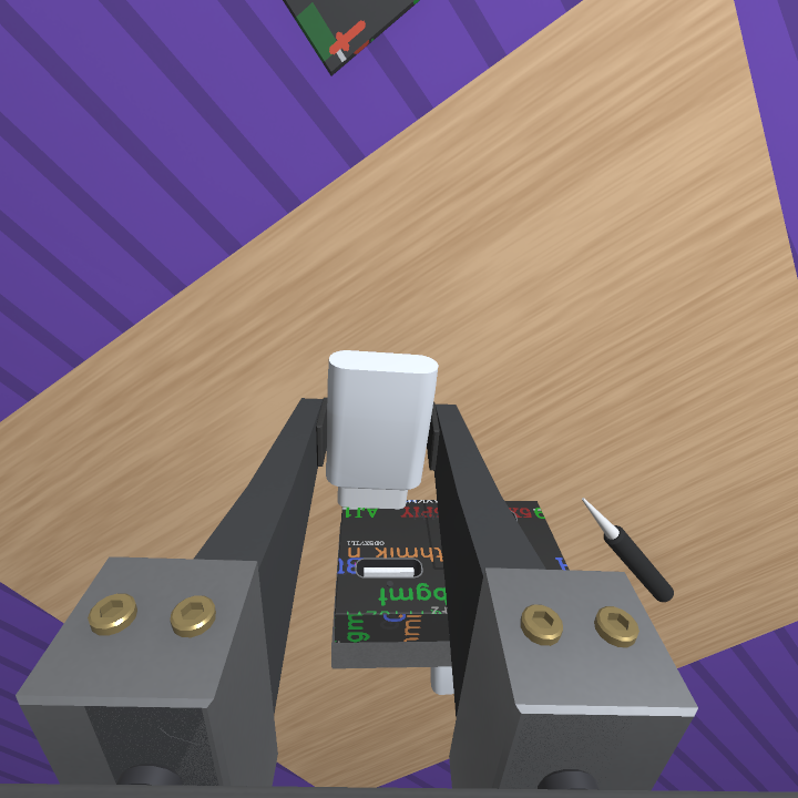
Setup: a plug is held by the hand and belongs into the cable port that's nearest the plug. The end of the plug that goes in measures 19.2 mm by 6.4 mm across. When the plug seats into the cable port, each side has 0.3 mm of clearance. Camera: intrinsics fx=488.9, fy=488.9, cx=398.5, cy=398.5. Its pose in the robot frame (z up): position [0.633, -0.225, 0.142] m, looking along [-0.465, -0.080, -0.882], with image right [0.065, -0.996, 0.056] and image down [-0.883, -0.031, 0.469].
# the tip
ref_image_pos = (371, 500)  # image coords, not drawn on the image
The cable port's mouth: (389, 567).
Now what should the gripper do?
Tilt the plug's tail end 2° left and 5° away from the camera, pivoting on its tip. Shift the plug 6 mm right. Then slide it straight in.
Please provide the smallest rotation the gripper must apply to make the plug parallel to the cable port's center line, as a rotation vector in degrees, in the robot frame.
[0, 5, 2]
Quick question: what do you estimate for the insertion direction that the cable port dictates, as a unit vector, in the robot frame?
[-1.00, -0.01, 0.00]
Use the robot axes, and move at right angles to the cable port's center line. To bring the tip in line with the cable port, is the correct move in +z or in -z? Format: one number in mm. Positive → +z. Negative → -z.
0
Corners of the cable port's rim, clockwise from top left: (356, 559), (420, 559), (422, 576), (356, 577)
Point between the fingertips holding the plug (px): (378, 418)
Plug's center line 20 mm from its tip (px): (376, 444)
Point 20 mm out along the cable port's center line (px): (392, 517)
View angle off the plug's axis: 46°
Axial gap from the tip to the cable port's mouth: 26 mm
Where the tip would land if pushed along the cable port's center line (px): (369, 567)
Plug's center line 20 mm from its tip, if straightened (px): (374, 440)
